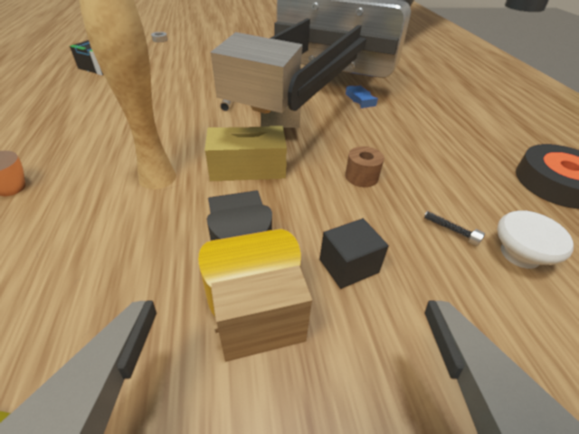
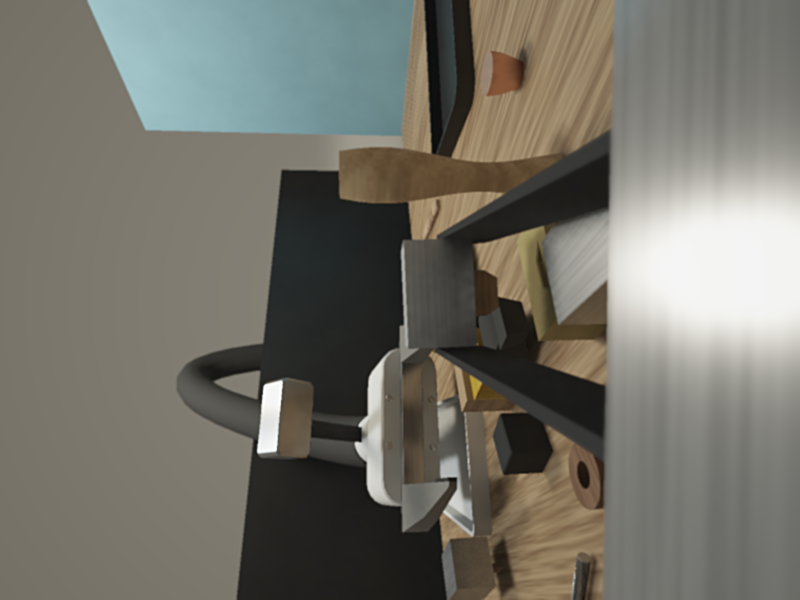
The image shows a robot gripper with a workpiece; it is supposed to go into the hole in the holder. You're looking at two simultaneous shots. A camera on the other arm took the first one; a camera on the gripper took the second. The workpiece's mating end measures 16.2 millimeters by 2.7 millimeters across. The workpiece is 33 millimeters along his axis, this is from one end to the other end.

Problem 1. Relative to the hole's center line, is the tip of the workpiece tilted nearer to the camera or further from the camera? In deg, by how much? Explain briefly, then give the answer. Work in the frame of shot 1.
Tip at (259, 111)
30 mm back along its center line: (257, 54)
If it were straight, that would be at (258, 52)
The difference has a component of 1.8 px nearer to the camera
At about 0.73 px/mm, that's 1.8 / 0.73 = 2.5 mm
Its rear end leans asin(2.5 / 30) = 5° that way, so its tip points further from the camera
So: further, 5°
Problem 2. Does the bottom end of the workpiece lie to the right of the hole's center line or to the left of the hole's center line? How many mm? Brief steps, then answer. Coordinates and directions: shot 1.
Tip at (259, 111), hole at (248, 134)
Gap along the axis ≈ 16.3 mm
Pushed straight in, it lands at (260, 137)
Its miss has a component of 12.1 px to the right
Scale that way ≈ 1.74 px/mm
Offset = 12.1 / 1.74 = 7.0 mm
So: right, 7.0 mm
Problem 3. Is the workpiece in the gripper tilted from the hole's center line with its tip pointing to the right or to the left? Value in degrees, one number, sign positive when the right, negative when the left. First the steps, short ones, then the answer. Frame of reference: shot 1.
Tip at (259, 111)
30 mm back along its center line: (257, 54)
If it were straight, that would be at (258, 52)
The difference has a component of 0.5 px to the left
At about 2.1 px/mm, that's 0.5 / 2.1 = 0.2 mm
Its rear end leans asin(0.2 / 30) = 0° that way
So: 0
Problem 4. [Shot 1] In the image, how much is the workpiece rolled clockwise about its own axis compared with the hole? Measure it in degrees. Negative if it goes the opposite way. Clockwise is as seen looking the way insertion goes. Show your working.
Across its tip, its midline runs from (251, 109) to (268, 113)
Matched to the hole, that would run from (250, 111) to (269, 111)
So it's rolled about 26° clockwise
So: 26
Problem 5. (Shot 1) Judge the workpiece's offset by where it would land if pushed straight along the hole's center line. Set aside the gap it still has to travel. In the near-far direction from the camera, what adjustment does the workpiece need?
Move it farther from the camera.
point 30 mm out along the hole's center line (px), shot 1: (245, 83)
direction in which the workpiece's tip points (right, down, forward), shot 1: [-0.04, 0.66, 0.75]
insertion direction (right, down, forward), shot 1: [-0.04, 0.72, 0.69]
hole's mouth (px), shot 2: (541, 270)
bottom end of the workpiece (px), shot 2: (497, 292)
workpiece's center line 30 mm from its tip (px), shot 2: (412, 296)
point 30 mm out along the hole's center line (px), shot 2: (459, 270)
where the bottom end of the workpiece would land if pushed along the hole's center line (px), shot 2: (541, 292)
